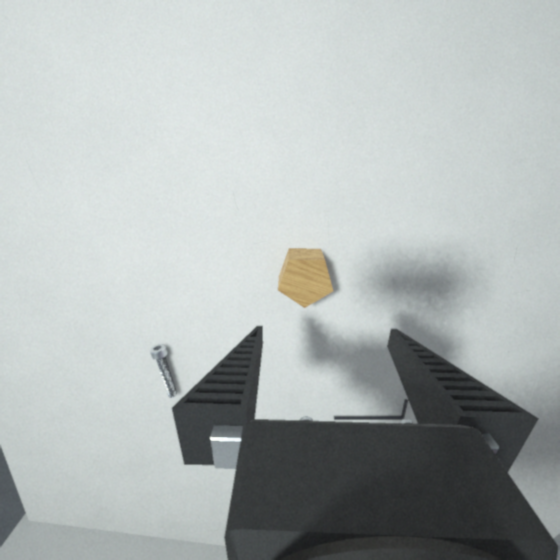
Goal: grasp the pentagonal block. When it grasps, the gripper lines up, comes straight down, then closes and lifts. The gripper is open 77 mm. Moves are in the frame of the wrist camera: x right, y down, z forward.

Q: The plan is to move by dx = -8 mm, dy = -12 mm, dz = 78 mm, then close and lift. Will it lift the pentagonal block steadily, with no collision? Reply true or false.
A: false

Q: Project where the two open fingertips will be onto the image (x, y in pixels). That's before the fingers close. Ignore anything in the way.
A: (259, 304) and (345, 306)
